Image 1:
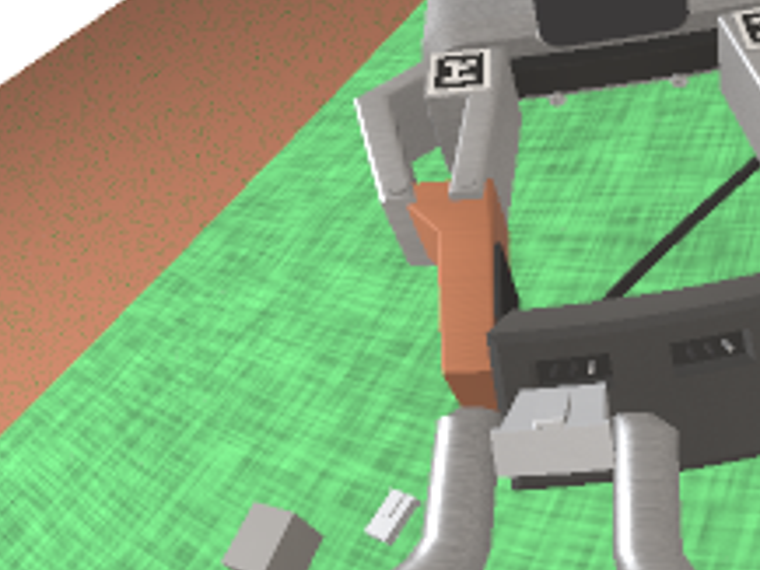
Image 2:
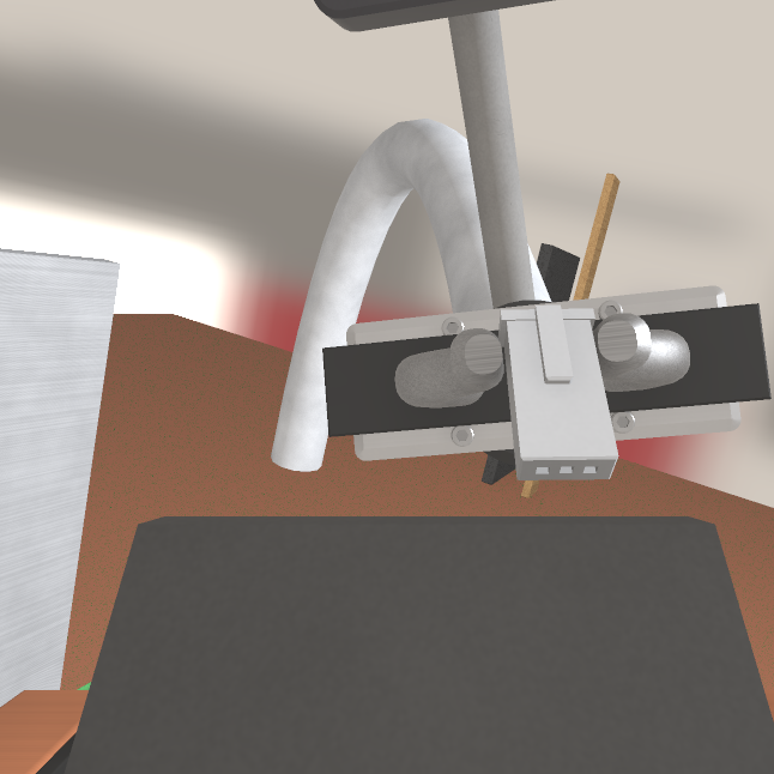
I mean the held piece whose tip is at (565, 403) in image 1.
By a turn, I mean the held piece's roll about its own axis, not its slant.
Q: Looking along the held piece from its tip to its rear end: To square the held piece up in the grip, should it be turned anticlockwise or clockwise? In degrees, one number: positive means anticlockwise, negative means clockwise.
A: 7
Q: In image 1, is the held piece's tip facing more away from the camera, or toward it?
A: Away
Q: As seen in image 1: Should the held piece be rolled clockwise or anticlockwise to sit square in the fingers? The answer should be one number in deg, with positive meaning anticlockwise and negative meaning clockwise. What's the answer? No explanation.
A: -7
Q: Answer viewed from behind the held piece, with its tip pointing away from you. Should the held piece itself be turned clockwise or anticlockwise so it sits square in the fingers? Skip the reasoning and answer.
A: Clockwise
